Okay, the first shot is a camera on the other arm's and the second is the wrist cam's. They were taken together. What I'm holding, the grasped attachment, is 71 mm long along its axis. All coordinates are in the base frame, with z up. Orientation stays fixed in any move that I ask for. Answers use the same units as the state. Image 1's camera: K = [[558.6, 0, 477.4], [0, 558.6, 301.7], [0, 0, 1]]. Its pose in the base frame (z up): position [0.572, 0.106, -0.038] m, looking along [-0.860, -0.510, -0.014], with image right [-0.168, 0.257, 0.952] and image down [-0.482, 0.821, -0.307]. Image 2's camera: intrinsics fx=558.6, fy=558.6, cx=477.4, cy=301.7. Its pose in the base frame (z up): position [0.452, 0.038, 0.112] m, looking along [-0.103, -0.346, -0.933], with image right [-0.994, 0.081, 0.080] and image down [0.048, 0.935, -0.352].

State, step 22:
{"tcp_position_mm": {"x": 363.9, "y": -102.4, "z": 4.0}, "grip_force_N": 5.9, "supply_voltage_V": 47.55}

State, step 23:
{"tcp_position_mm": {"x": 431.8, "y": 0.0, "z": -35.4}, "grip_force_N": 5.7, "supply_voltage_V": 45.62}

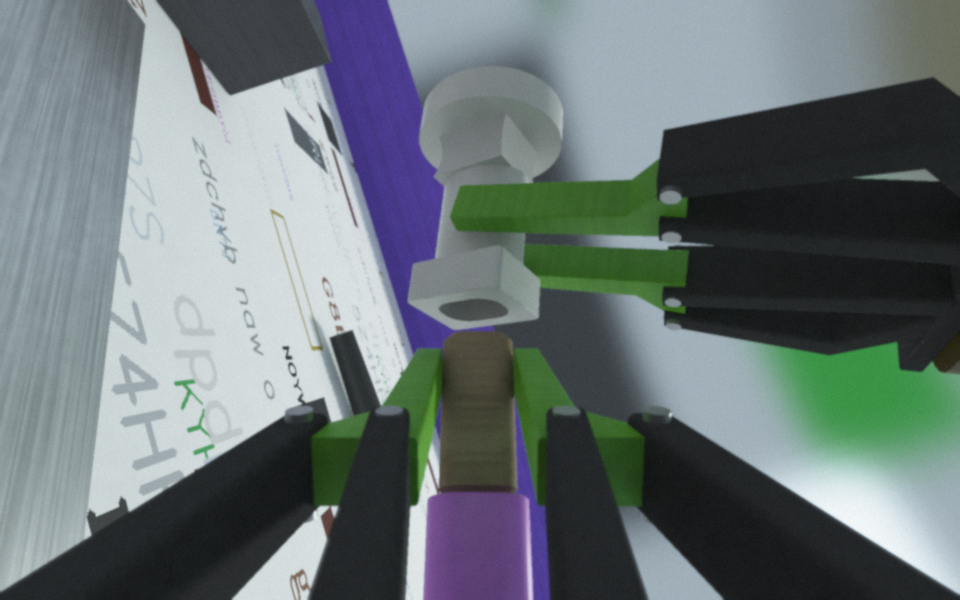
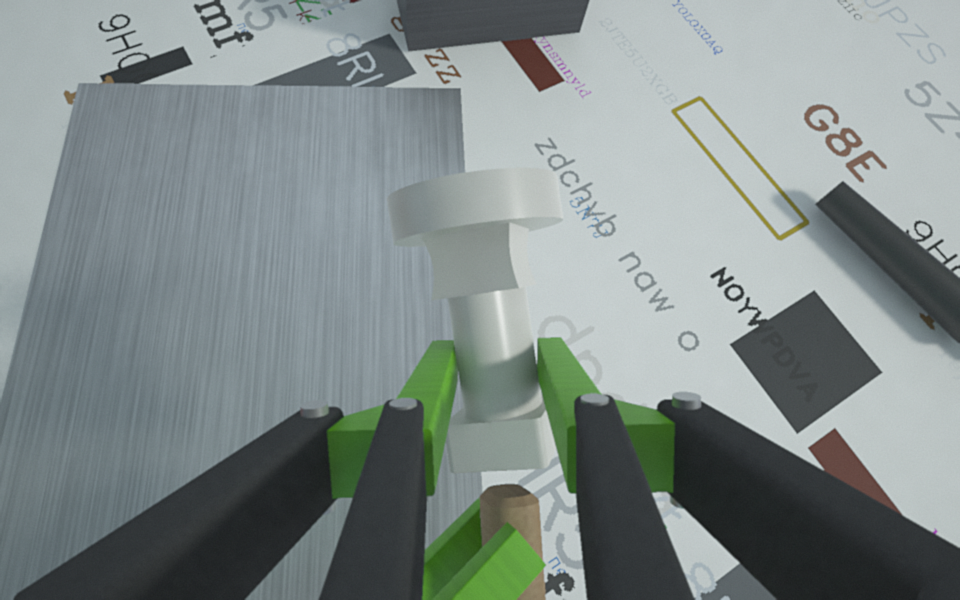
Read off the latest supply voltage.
45.62 V

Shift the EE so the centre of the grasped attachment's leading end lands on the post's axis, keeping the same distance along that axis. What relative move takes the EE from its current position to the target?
{"x": 1.4, "y": 0.4, "z": 1.5}

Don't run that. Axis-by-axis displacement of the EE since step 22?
{"x": 67.9, "y": 102.4, "z": -39.4}
